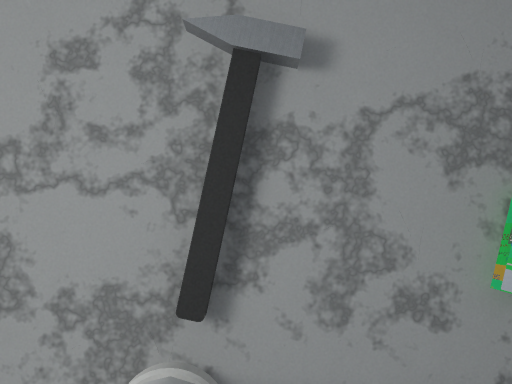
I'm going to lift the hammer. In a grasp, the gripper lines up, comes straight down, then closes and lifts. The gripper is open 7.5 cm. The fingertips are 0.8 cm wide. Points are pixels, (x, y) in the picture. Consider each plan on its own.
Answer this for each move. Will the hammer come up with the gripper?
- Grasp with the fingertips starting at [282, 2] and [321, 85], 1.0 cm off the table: No
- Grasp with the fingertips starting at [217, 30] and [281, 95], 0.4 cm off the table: No
